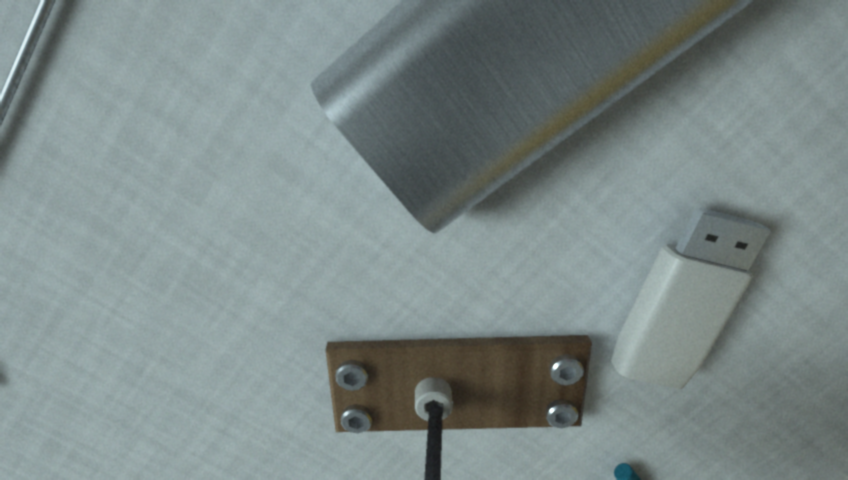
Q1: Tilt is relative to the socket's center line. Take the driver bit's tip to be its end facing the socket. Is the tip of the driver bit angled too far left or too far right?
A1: Too far right
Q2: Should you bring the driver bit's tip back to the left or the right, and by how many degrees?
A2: The left, 3.9°
